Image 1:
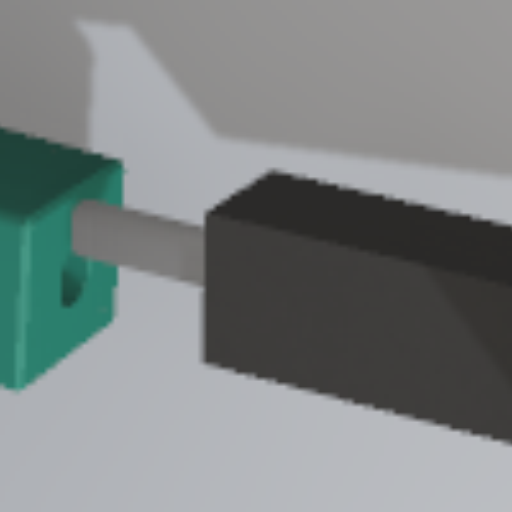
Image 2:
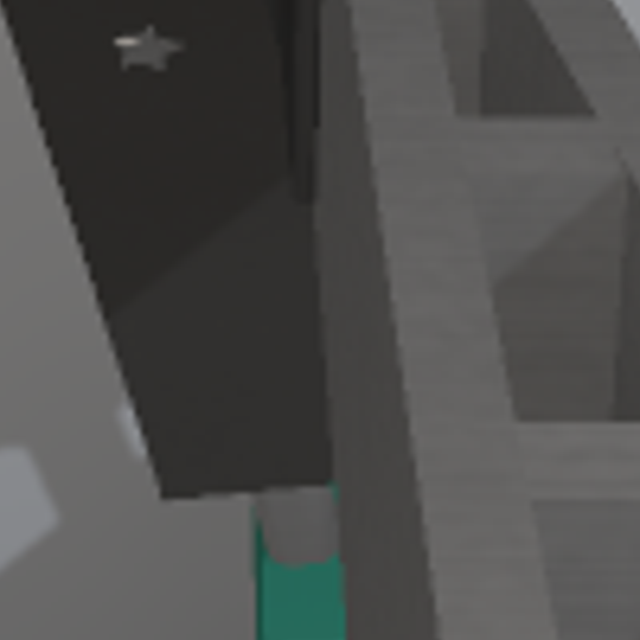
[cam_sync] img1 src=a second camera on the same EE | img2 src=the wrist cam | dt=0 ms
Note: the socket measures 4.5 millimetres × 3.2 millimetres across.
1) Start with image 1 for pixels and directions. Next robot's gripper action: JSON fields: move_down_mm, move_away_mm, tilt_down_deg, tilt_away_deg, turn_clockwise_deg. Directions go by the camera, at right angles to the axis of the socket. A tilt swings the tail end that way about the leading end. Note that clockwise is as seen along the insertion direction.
{"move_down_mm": 3.1, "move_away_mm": 2.1, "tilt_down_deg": 2, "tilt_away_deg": 5, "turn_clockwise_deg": 0}
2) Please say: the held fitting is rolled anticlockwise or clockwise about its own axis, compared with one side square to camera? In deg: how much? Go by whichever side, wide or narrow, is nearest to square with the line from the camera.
Hard to tell from this view: somewhere between 14.0° anticlockwise and 53.0° anticlockwise. I'd look again from closer, or from another side.
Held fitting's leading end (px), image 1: (82,226)
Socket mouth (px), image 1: (75,274)
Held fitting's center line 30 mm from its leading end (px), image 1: (495,329)
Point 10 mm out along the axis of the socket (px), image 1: (210,313)
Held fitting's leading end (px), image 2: (304,540)
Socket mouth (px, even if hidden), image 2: (379,537)
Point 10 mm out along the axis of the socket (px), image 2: (365,419)
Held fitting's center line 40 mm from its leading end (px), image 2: (167,52)
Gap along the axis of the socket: 0 mm
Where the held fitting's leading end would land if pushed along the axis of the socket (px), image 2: (305,545)
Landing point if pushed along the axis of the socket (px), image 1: (76,225)
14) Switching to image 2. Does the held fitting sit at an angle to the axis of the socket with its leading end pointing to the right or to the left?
Right
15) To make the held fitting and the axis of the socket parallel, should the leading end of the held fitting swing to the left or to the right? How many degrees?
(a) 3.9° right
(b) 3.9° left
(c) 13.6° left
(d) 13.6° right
b
